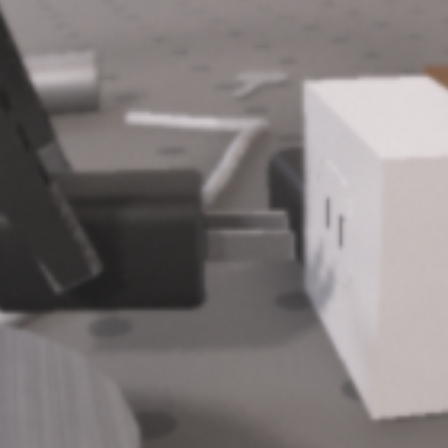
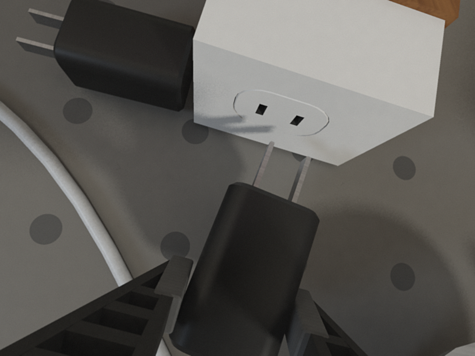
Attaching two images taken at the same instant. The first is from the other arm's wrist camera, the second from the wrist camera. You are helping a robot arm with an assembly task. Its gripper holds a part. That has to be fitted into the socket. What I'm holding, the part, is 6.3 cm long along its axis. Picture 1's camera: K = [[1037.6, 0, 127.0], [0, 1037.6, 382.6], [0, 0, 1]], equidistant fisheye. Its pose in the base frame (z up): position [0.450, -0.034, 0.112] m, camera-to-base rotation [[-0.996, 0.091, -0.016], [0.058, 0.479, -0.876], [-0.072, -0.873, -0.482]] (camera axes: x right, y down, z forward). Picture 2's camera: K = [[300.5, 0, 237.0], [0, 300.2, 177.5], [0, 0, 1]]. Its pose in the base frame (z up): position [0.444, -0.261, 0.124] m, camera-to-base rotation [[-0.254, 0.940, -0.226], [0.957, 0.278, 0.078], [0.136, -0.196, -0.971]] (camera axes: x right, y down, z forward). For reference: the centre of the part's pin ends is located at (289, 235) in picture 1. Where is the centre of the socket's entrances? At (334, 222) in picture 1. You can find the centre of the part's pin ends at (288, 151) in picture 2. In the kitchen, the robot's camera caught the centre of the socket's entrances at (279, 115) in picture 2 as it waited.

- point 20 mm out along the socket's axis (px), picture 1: (245, 228)
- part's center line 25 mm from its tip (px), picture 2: (263, 222)
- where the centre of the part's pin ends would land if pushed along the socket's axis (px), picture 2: (295, 120)
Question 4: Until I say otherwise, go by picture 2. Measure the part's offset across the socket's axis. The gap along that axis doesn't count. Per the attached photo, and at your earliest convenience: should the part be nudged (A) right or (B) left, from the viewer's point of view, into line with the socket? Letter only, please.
B
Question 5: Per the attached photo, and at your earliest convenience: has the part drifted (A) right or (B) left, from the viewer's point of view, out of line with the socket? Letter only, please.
A
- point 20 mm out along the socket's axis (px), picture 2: (265, 170)
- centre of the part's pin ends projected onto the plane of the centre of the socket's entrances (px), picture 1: (341, 231)
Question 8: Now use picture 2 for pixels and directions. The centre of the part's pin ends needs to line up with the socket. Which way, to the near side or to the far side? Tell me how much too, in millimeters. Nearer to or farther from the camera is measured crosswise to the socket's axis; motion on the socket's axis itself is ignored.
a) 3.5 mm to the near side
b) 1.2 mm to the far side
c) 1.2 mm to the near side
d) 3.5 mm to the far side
c
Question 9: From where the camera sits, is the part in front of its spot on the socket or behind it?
behind
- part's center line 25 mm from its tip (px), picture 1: (173, 237)
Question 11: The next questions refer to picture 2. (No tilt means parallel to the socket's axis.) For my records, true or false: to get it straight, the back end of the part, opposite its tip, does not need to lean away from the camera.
False
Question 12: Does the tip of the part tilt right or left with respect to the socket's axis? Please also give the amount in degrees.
6° right
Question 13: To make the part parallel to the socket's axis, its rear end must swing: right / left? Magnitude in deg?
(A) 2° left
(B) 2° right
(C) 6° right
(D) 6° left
C
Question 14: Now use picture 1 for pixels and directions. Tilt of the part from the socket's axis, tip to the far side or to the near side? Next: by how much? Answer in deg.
6° to the near side
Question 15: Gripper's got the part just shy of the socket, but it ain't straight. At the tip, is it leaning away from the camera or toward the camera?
Toward
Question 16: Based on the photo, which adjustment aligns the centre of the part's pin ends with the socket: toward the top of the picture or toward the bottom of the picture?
up
